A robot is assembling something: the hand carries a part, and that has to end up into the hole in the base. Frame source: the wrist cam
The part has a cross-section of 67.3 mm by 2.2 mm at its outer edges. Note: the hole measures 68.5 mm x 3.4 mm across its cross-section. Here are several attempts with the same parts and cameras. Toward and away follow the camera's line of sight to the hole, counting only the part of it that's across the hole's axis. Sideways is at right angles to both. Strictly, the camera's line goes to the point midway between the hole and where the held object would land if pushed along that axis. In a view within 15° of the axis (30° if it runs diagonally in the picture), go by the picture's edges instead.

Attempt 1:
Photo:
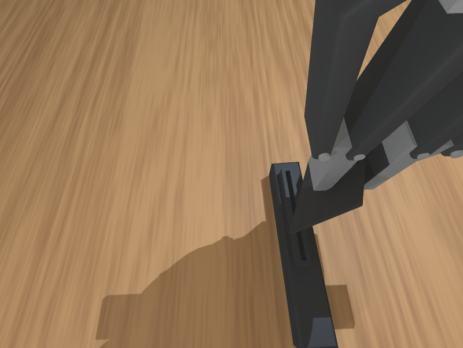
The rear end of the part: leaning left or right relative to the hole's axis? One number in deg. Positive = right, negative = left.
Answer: 20.0

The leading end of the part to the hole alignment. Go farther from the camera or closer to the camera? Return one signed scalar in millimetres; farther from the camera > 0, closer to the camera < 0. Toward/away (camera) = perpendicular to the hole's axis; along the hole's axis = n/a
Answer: -10.7

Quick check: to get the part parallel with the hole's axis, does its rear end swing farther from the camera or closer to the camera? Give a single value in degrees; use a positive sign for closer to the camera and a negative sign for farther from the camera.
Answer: 17.6
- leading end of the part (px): (300, 194)
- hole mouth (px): (295, 211)
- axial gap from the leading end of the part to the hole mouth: 8.6 mm

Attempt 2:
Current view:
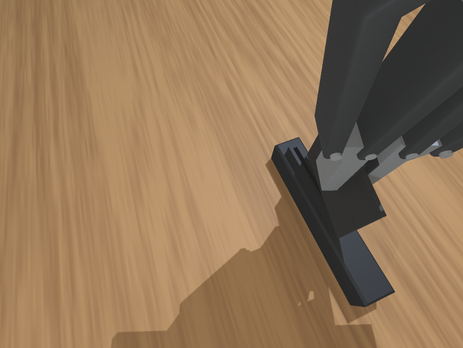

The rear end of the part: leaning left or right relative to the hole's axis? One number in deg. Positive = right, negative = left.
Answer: 0.0

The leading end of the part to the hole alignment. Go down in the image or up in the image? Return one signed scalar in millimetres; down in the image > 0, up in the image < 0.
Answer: -8.2

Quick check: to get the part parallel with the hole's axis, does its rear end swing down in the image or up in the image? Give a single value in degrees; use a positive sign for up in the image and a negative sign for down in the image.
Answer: 0.0
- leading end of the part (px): (322, 192)
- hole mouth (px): (316, 183)
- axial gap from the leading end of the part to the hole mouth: 0.9 mm

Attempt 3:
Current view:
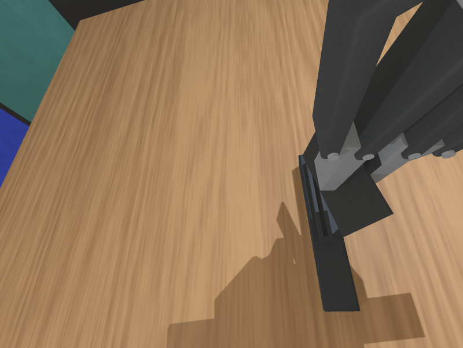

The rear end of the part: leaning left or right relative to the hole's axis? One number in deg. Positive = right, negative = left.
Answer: 15.3

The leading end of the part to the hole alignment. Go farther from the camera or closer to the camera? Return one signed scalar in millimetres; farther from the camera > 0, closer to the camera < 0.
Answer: 7.2
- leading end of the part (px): (322, 192)
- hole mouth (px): (318, 195)
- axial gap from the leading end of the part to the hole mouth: 24.6 mm

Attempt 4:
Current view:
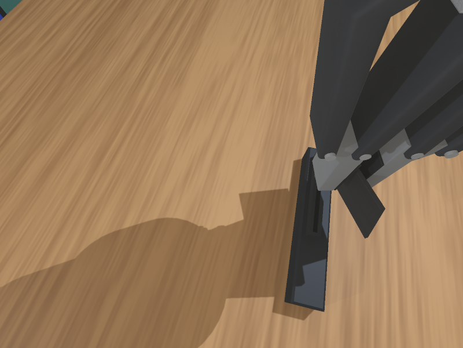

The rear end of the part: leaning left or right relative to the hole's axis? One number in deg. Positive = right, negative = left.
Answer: -18.4

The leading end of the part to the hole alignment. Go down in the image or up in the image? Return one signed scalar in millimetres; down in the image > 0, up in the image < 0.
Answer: -9.8

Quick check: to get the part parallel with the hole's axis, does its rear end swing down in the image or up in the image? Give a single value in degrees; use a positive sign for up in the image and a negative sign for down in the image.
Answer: -3.6
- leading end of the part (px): (341, 194)
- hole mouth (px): (318, 191)
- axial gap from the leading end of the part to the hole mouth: 17.7 mm
